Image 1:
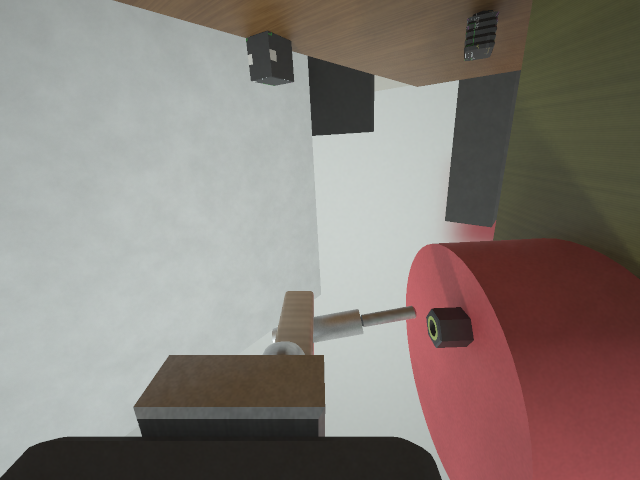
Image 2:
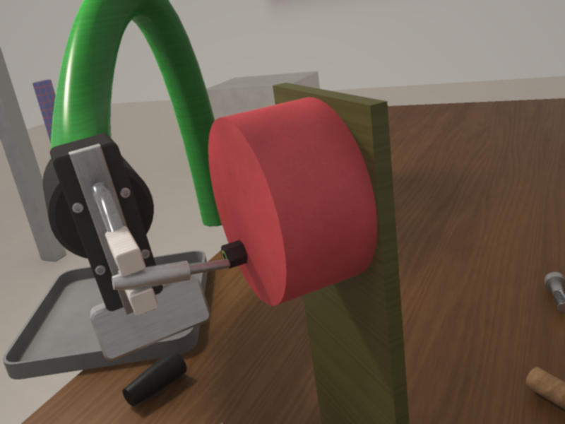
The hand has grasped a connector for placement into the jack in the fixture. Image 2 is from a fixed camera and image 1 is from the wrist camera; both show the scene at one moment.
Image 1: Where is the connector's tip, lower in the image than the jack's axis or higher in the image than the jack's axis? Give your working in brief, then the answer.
Leading end at [415, 311], jack at [432, 328]
Gap along the axis ≈ 1.4 mm
Pushed straight in, it lands at [419, 311]
Its miss has a component of 17.3 px up in the image
Scale that way ≈ 3.46 px/mm
Offset = 17.3 / 3.46 = 5.0 mm
So: higher
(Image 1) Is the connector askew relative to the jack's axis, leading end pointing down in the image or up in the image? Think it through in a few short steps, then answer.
Leading end at [415, 311]
30 mm back along its center line: [325, 327]
If it were straight, that would be at [323, 315]
The difference has a component of 11.9 px down in the image
At about 3.18 px/mm, that's 11.9 / 3.18 = 3.7 mm
Its tail end leans asin(3.7 / 30) = 7° that way, so its leading end points up in the image
So: up
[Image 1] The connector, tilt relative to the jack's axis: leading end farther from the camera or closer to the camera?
closer
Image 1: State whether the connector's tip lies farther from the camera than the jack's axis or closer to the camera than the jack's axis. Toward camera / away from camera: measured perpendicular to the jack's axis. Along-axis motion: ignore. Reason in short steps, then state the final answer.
Image 1: leading end at [415, 311], jack at [432, 328]
Image 2: leading end at [229, 263], jack at [224, 257]
Let g be the gap along the axis, d the offset away from image 1's camera, and s the offset downward in image 1
s ≈ -5.0 mm
In image 1 it looks 4.4 mm out along the axis: 0.94 g + 0.34 d + 0.01 s = 4.4
In image 2 it looks -1.0 mm out along the axis: 0.97 g - 0.22 d + 0.05 s = -1.0
Solving: g = 1.3 mm, d = 9.4 mm
So: farther
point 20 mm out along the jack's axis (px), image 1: [363, 330]
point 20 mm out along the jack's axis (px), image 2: [181, 271]
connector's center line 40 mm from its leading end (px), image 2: [133, 279]
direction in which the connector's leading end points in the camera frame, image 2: [0.91, -0.13, 0.40]
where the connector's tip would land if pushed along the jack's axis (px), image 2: [232, 262]
